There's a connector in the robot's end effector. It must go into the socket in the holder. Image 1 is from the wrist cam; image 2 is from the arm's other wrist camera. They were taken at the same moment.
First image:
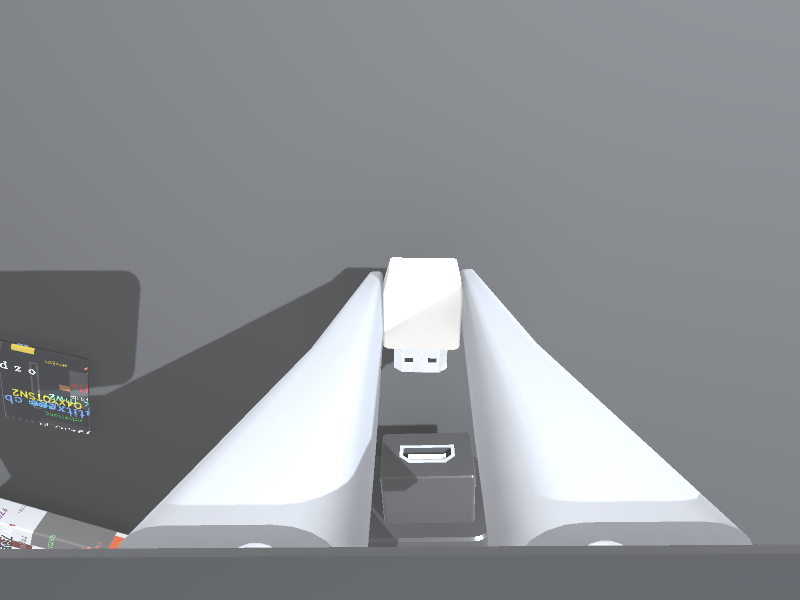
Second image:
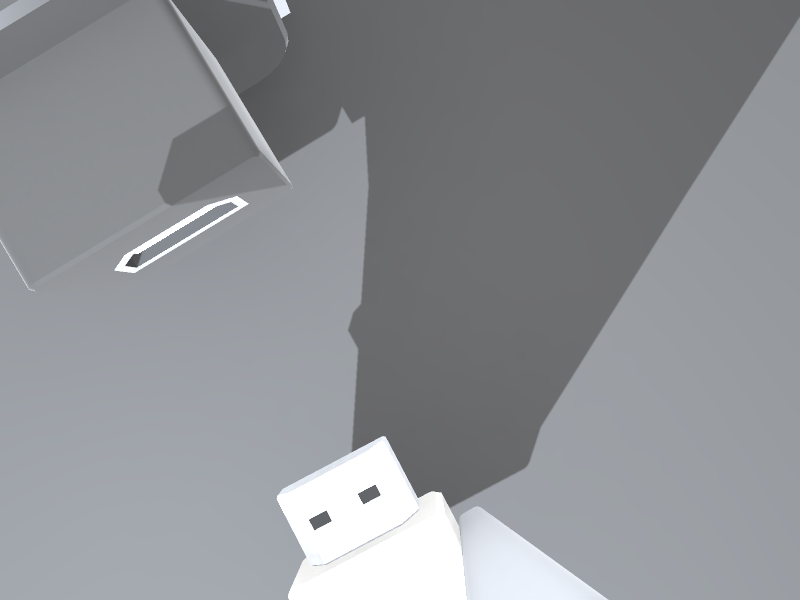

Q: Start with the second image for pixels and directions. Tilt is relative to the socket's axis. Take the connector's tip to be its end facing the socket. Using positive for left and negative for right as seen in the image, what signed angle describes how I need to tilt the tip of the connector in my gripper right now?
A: 3°
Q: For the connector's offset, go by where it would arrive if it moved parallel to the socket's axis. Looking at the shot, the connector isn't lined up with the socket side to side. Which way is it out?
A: Right
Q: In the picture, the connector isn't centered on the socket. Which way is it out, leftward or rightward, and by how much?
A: Rightward, 1 mm
